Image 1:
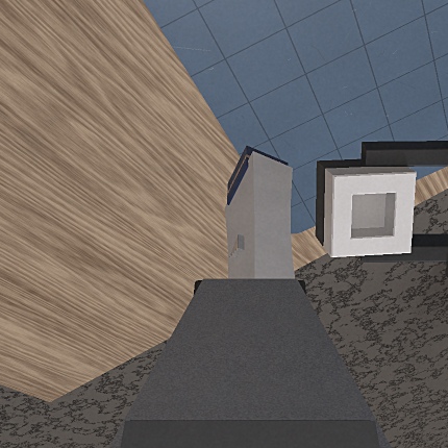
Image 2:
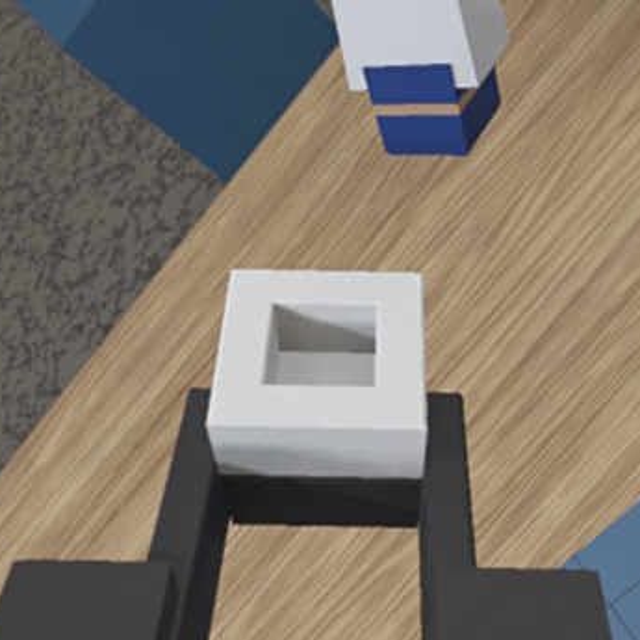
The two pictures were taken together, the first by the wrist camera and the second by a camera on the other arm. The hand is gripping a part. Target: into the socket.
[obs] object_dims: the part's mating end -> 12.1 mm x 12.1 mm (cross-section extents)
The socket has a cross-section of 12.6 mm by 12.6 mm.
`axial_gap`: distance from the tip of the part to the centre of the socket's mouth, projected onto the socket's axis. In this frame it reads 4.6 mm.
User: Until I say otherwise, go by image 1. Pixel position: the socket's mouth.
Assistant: [373, 215]

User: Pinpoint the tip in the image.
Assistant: [257, 171]

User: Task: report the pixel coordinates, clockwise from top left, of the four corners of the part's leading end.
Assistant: [246, 145], [286, 162], [267, 196], [229, 181]

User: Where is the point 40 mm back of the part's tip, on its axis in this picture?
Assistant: [259, 254]

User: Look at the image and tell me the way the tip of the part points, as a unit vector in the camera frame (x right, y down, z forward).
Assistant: [0.00, -0.62, 0.79]

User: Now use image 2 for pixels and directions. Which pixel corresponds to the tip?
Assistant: [444, 131]

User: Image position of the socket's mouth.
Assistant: [322, 341]

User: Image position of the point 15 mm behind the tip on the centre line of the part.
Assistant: [419, 20]

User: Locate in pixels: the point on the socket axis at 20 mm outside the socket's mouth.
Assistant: [313, 206]

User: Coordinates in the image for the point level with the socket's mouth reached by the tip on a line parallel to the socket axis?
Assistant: [442, 160]

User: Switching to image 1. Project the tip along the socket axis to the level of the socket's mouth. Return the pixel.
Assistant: [255, 168]

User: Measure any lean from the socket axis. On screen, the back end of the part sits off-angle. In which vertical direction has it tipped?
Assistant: Down

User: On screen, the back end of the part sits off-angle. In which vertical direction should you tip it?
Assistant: Up

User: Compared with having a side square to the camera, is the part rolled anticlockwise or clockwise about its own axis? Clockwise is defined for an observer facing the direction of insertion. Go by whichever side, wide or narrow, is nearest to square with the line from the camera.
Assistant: Clockwise

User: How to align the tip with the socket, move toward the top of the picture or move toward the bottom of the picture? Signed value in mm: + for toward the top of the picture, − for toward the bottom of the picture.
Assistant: -14.3

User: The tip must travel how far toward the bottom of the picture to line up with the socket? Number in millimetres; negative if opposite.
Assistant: +14.3

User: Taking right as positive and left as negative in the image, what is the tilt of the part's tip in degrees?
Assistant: 7°

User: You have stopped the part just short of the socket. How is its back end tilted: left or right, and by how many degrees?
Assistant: Left, 7°

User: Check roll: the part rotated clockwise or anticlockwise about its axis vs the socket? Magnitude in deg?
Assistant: Clockwise, 25°

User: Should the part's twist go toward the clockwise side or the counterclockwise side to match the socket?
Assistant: counterclockwise

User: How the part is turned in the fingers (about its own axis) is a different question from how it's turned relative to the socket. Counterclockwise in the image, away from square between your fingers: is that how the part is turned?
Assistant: No

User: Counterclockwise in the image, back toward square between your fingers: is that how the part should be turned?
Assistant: Yes

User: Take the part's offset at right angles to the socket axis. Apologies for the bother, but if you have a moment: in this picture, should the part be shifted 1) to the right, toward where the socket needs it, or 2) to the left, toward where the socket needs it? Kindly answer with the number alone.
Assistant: 1
